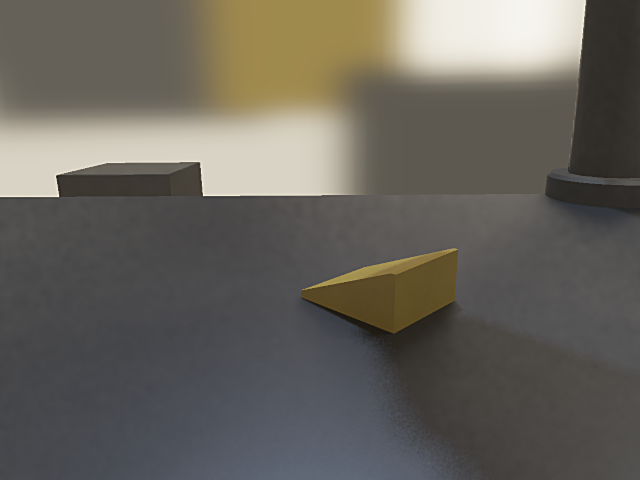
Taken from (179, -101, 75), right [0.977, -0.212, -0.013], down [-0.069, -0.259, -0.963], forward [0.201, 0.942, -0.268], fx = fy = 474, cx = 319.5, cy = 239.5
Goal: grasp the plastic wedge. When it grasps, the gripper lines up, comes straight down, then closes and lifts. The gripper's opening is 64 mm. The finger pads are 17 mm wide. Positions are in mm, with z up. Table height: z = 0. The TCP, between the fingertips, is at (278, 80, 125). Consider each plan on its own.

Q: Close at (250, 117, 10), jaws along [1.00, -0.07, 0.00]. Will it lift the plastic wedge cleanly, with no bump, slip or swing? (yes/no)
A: no

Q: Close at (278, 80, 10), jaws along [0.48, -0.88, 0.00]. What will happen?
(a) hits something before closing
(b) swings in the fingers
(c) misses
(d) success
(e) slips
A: c
